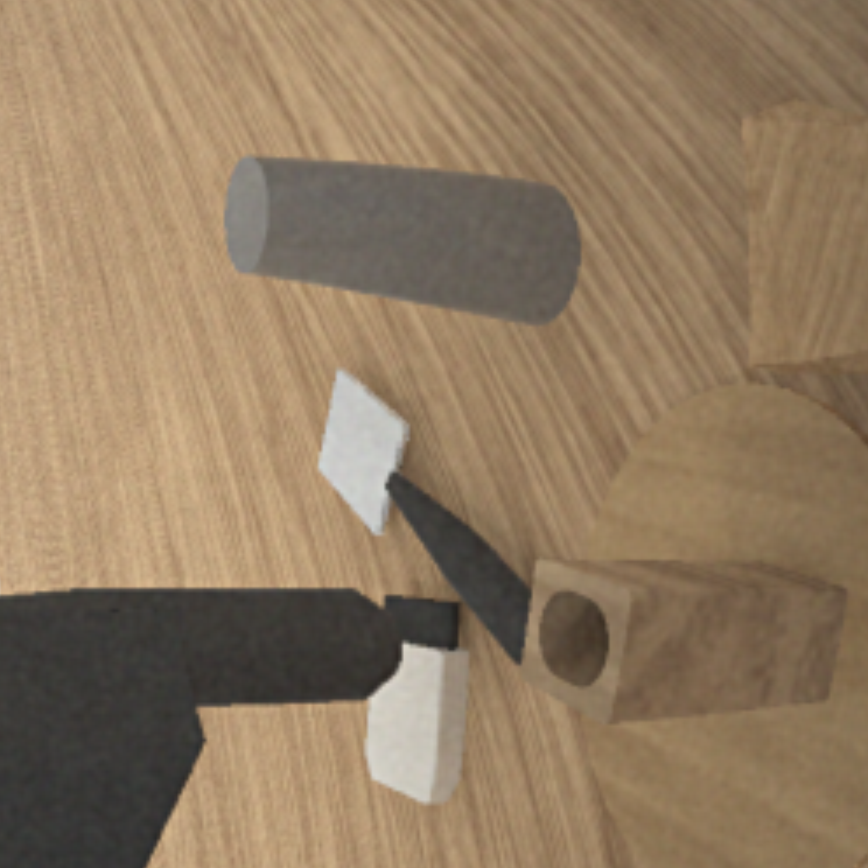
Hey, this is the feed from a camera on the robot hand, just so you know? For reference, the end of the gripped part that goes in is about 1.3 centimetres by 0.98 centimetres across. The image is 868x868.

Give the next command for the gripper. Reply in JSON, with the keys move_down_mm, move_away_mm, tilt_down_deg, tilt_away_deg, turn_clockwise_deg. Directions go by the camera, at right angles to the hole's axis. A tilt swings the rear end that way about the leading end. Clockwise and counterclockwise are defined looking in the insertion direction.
{"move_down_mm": 0.0, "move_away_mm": 0.2, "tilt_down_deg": 0, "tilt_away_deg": 0, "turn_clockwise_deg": -32}

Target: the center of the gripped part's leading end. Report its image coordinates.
(386, 643)

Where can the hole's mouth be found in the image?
(572, 638)

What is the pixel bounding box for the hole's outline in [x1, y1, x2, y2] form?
[539, 590, 608, 687]

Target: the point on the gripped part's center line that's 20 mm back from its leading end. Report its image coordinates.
(223, 646)

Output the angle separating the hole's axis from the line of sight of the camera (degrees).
49°

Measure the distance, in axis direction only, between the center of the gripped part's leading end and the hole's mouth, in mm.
28.1 mm

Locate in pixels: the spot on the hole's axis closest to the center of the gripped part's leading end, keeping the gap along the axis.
(385, 643)

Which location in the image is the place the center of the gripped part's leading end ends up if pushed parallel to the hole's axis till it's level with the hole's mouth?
(573, 638)
